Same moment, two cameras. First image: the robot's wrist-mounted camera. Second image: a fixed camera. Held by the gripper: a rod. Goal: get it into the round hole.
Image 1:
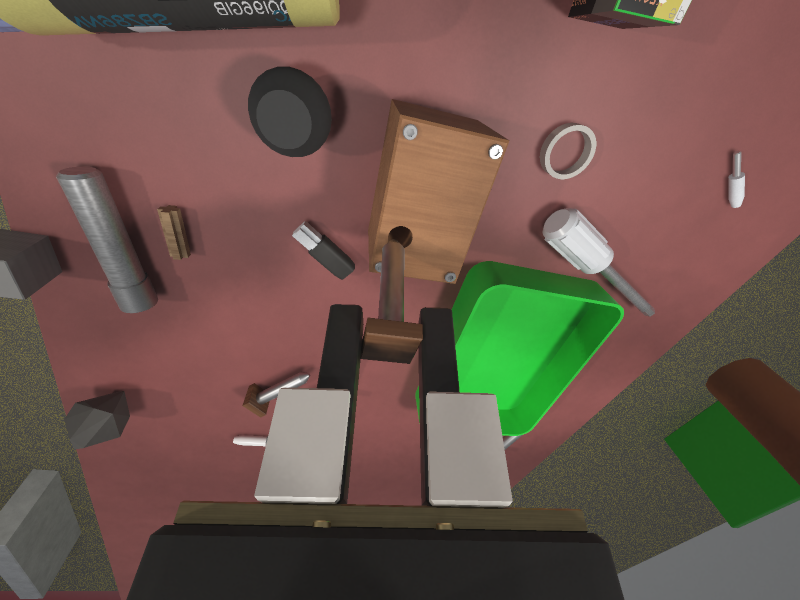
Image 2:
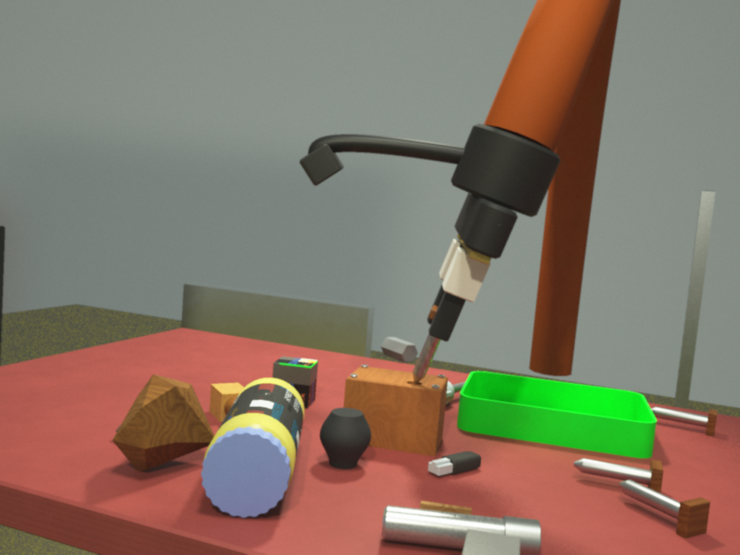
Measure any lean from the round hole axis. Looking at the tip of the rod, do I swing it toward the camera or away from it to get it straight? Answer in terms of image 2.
Toward
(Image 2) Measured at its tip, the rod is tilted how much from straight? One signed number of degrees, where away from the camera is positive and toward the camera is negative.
+4°
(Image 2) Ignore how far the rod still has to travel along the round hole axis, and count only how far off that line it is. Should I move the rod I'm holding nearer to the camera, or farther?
I should move it farther.
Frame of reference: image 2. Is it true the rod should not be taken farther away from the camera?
No
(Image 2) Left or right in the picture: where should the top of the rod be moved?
Left
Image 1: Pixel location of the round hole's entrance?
[400, 237]
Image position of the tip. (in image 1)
[393, 241]
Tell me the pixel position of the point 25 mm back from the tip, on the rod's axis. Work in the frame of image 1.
[392, 277]
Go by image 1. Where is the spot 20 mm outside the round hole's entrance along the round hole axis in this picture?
[404, 256]
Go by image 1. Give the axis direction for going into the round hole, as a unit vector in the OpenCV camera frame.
[-0.09, -0.60, 0.80]
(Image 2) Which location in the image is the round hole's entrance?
[414, 383]
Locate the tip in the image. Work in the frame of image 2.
[415, 381]
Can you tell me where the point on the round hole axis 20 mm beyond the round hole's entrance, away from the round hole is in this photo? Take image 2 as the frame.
[416, 359]
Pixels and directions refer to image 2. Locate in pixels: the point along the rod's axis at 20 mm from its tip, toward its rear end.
[424, 360]
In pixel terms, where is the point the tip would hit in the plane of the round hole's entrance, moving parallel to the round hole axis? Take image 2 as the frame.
[415, 384]
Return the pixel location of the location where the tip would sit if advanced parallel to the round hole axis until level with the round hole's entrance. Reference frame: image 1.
[393, 239]
